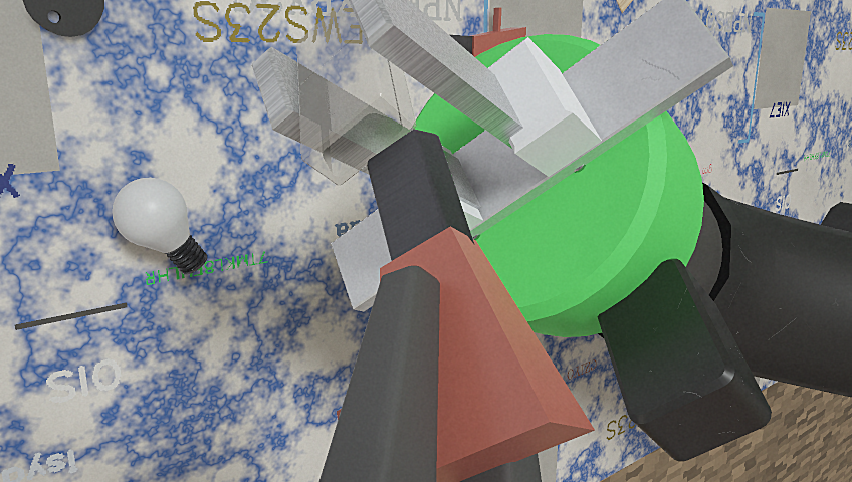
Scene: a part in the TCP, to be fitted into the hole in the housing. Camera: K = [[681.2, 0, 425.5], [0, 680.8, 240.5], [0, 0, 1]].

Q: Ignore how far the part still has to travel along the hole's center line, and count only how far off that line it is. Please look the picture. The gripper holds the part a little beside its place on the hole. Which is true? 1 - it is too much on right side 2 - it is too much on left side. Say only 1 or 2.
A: 1
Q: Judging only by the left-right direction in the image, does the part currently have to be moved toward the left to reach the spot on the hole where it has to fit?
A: Yes
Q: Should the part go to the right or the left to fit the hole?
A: It should go to the left.
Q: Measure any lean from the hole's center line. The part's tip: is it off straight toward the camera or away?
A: Toward, by 13°.
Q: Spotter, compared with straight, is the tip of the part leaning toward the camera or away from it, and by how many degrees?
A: Toward the camera, 13°
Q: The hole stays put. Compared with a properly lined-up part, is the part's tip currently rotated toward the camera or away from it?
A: The tip is rotated 13° toward the camera.
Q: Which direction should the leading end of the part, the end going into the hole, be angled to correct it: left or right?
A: right
